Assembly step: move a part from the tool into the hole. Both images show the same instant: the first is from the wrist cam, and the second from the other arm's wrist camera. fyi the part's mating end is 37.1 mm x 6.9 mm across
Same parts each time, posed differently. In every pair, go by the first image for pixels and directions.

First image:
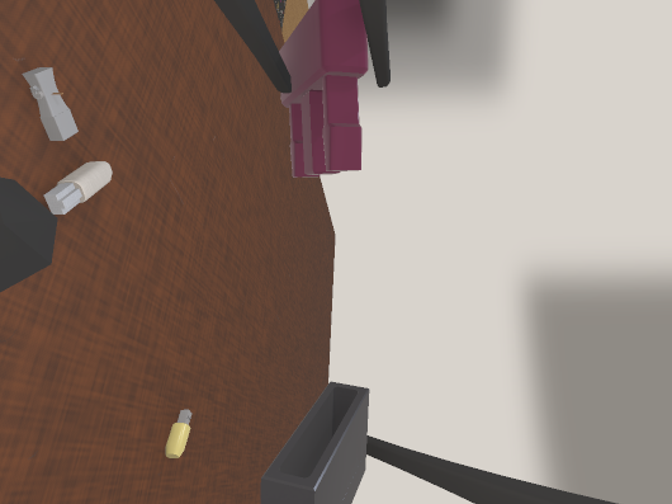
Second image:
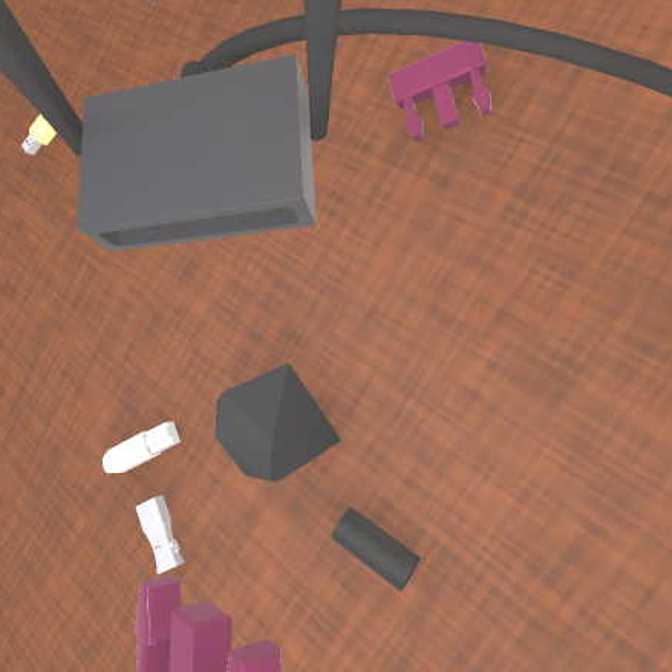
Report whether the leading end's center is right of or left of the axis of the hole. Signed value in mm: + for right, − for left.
-2

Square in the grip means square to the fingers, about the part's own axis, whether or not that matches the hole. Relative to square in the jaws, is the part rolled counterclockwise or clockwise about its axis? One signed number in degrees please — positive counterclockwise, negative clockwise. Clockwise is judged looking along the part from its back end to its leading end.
+30

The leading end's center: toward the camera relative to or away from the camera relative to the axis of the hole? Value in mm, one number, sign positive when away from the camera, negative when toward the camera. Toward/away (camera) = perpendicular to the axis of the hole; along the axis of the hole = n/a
+1

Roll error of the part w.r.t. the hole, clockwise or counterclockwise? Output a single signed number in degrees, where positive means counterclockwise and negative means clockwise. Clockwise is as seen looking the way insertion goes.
+39
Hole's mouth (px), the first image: (323, 425)
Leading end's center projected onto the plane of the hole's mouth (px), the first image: (316, 423)
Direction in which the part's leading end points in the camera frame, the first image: [0.04, 1.00, 0.06]

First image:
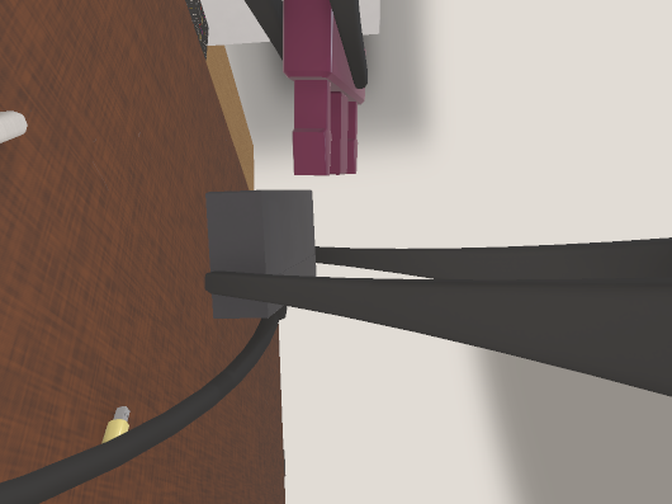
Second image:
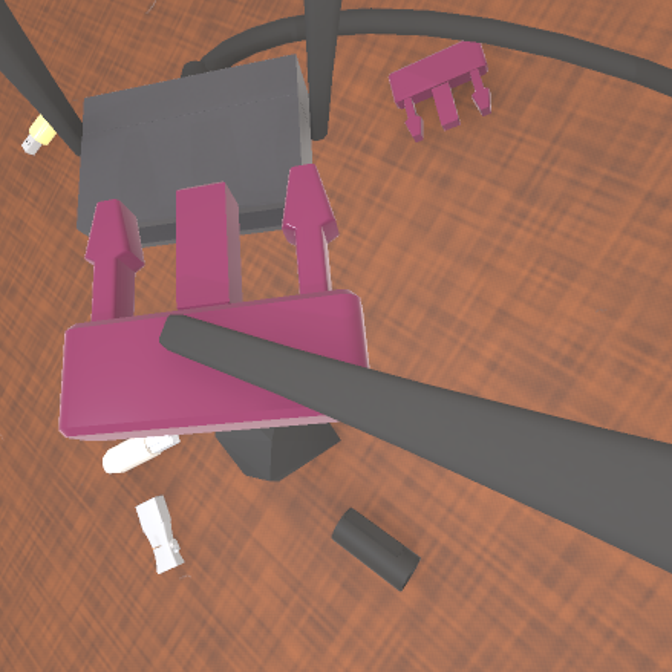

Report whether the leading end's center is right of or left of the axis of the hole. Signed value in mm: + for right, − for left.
+15

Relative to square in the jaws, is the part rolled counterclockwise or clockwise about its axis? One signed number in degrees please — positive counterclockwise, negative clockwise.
-2

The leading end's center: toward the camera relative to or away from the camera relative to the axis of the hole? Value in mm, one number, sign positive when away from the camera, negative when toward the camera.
-14

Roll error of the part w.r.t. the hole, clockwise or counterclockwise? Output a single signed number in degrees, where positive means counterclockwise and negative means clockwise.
-2
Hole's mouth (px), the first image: (267, 190)
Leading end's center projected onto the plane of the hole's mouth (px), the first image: (330, 187)
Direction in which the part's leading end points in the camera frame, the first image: [-0.03, 0.99, 0.11]

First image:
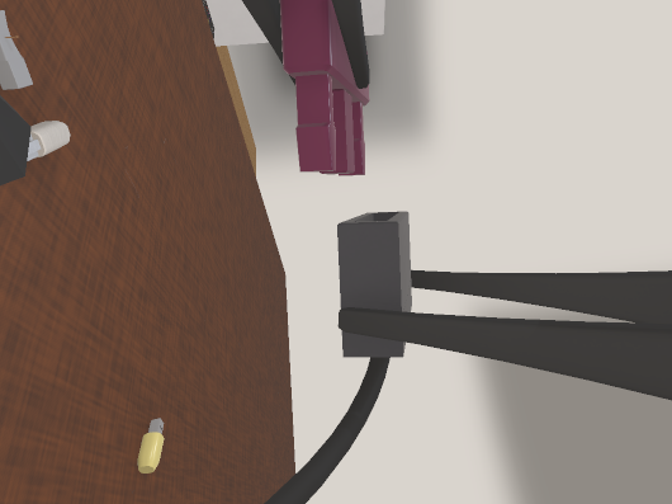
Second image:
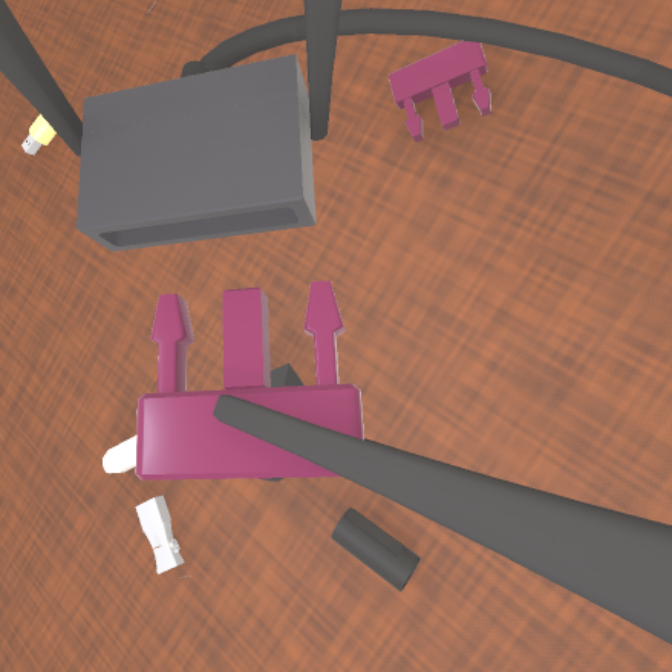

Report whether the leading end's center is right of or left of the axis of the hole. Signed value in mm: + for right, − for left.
-10

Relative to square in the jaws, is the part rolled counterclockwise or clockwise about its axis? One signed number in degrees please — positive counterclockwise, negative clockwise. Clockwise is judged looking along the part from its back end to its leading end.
-4

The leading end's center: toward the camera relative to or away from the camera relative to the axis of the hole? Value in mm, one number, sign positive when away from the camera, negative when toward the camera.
-5

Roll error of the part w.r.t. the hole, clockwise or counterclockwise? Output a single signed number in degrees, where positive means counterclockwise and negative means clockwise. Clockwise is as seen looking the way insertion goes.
-4
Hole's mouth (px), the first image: (379, 216)
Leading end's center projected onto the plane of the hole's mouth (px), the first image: (339, 219)
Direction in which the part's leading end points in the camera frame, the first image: [0.04, 1.00, 0.06]

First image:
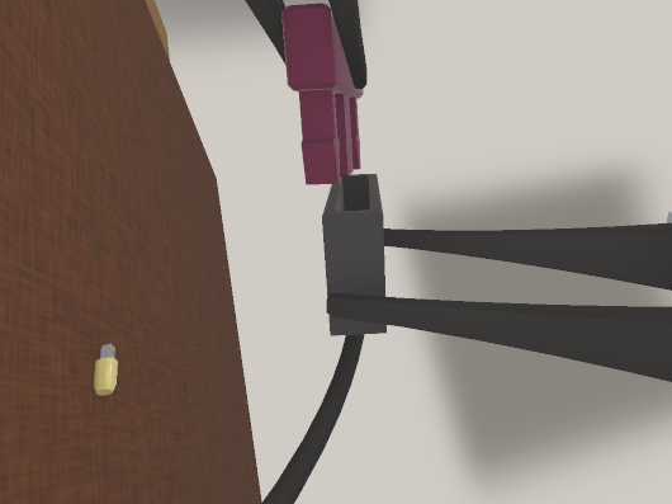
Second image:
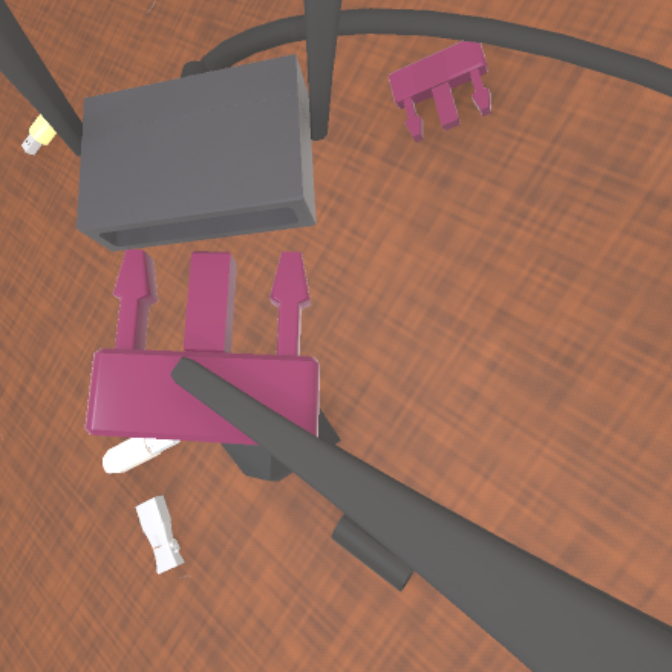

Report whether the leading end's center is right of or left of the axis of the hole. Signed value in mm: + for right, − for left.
-4

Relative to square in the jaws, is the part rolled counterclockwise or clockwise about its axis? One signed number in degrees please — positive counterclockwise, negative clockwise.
0

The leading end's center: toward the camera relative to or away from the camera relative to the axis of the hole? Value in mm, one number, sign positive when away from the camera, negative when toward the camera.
-2

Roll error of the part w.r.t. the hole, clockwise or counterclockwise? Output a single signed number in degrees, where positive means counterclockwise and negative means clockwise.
-8
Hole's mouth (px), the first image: (354, 190)
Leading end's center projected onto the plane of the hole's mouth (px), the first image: (338, 193)
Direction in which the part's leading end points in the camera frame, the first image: [0.04, 0.98, 0.20]
